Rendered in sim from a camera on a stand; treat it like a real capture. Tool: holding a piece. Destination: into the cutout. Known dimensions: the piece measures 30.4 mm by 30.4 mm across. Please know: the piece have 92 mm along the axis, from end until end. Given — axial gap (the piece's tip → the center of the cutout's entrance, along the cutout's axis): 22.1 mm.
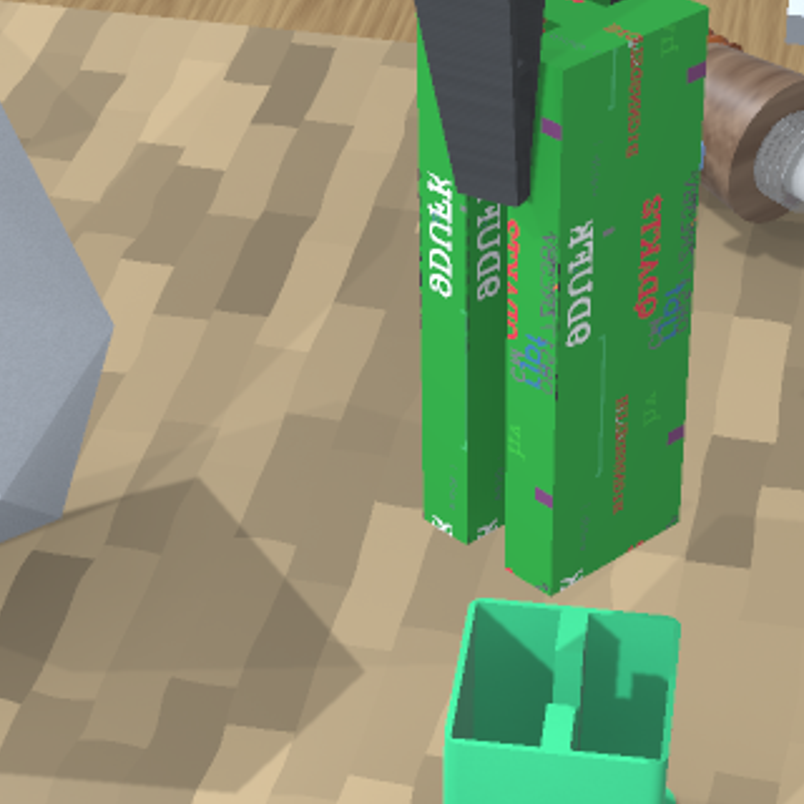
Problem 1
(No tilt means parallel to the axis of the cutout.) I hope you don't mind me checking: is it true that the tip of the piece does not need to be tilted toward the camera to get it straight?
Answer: Yes

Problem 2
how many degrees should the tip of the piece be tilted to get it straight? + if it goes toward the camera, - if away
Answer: -4°

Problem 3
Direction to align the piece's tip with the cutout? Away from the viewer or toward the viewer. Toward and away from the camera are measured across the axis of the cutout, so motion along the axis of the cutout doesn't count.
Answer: Toward

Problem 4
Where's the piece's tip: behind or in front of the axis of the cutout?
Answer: Behind

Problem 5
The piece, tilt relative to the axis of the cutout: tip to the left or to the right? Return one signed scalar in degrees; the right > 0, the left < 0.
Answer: 1

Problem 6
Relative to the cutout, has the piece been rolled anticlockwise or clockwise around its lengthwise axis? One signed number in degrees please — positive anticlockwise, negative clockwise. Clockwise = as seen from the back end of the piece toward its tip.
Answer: -39

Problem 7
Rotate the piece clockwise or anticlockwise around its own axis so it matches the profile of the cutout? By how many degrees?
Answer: Anticlockwise, 39 degrees

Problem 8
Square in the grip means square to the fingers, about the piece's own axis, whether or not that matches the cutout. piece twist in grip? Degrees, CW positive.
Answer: +18°

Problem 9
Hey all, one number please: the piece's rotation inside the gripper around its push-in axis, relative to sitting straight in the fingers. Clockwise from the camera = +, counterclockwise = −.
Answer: 18°

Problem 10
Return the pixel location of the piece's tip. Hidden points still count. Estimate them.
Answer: [550, 520]

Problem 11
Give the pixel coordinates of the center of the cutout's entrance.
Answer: [565, 677]

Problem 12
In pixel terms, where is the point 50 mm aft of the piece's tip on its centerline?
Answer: [556, 260]

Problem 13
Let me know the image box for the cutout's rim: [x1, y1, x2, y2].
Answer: [451, 603, 674, 757]

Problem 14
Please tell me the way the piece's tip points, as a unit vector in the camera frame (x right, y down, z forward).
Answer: [0.03, 0.81, 0.59]

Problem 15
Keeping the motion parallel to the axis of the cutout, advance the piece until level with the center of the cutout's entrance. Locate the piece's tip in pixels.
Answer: [546, 618]

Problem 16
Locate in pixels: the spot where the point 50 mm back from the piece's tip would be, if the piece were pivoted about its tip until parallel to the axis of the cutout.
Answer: [563, 271]
